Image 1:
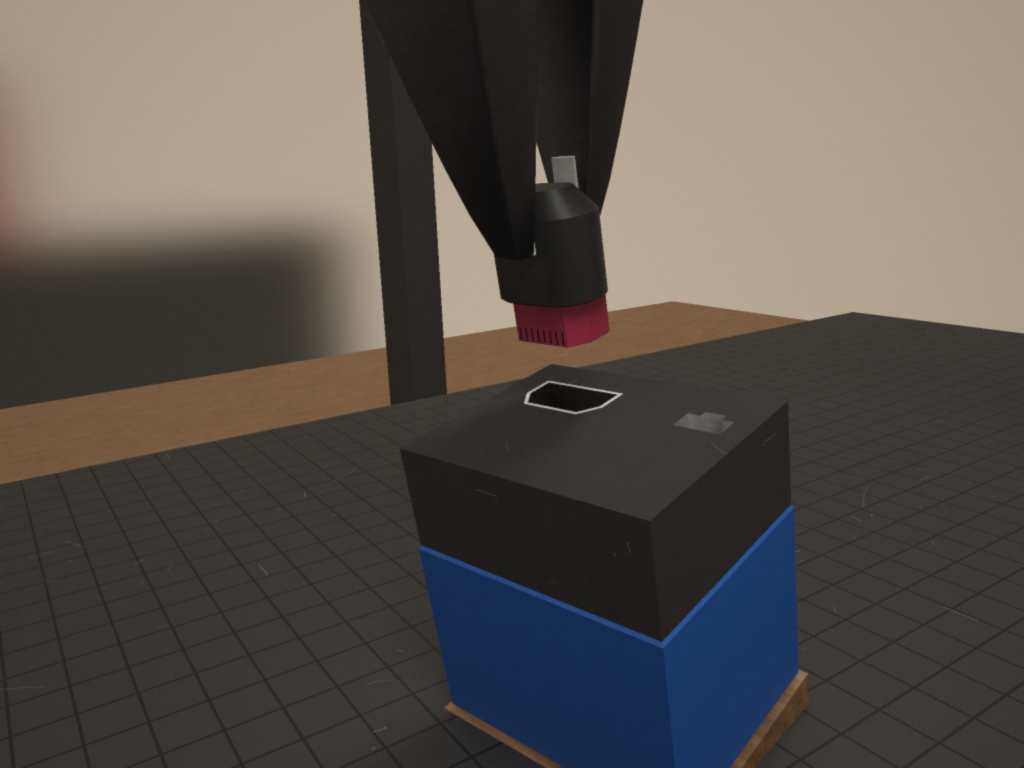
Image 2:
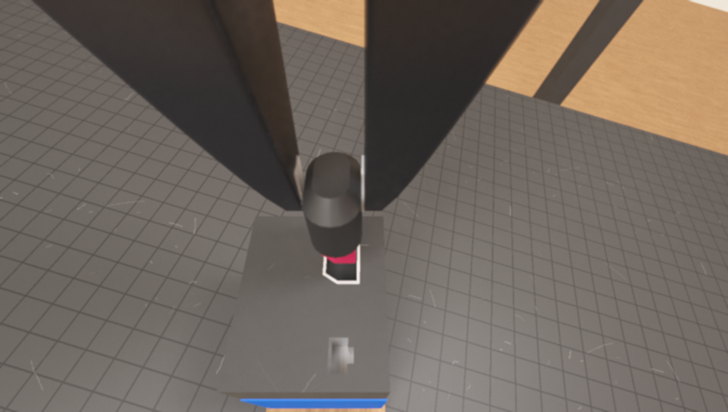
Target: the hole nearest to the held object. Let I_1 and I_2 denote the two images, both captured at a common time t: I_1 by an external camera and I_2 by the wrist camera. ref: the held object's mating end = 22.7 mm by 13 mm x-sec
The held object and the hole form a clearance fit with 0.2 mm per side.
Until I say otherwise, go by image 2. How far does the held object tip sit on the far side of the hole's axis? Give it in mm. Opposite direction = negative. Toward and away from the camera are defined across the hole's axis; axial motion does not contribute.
0.0
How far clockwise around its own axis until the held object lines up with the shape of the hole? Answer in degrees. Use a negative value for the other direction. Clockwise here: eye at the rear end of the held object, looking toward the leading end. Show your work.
Across its leading end, its midline runs from (322, 236) to (356, 236)
Matched to the hole, that would run from (322, 236) to (356, 236)
So it's rolled about 0°
Final answer: 0
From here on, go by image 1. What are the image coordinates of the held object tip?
(558, 336)
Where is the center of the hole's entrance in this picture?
(567, 397)
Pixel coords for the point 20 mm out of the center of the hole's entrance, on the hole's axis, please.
(557, 325)
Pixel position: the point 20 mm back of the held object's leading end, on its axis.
(548, 259)
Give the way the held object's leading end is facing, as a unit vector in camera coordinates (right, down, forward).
[0.15, 0.92, 0.36]
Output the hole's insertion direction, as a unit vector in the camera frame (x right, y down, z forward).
[0.15, 0.92, 0.35]
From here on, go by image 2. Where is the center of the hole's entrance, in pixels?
(341, 255)
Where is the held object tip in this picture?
(339, 236)
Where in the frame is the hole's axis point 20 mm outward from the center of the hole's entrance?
(339, 232)
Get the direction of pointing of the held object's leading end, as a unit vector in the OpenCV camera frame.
[0.00, 0.57, 0.82]
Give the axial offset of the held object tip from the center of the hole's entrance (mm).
17.2
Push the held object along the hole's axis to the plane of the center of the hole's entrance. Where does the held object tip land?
(341, 255)
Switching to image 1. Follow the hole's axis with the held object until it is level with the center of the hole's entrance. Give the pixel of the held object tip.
(566, 397)
